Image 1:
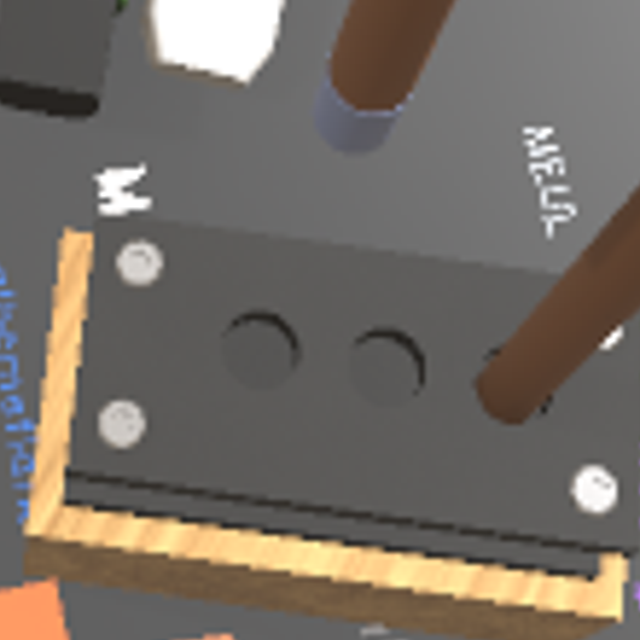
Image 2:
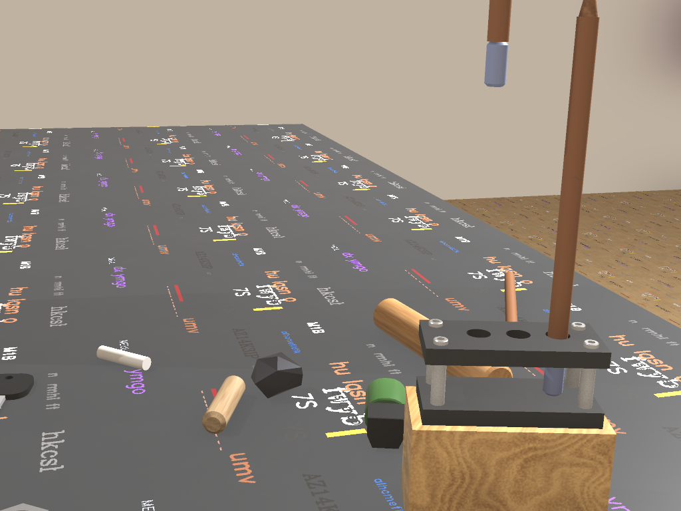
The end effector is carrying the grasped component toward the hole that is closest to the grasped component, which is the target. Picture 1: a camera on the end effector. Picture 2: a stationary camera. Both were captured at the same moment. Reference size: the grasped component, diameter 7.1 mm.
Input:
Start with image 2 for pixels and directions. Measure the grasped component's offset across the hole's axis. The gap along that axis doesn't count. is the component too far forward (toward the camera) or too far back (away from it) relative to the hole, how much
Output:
too far back, 4.0 mm
